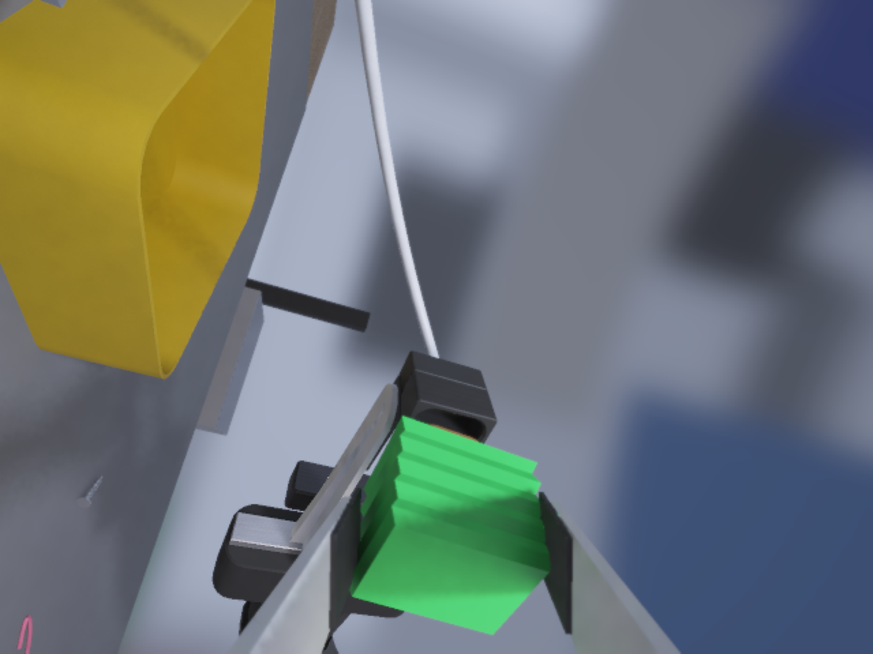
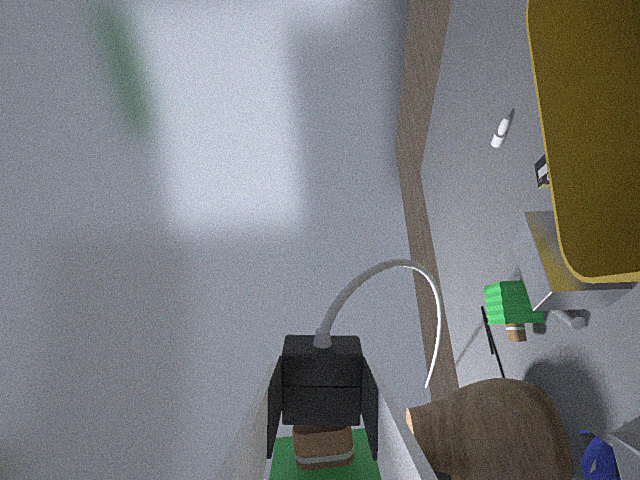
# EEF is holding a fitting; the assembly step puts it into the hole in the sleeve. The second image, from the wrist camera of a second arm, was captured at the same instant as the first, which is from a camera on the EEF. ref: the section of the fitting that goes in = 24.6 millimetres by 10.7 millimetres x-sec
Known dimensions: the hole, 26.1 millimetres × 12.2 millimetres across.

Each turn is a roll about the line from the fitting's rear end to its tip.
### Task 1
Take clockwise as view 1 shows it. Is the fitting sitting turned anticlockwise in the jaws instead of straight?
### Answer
no
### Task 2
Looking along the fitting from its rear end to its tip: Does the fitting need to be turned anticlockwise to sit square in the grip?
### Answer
yes
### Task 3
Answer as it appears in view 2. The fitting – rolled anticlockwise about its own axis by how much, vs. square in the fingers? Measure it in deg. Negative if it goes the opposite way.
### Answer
23
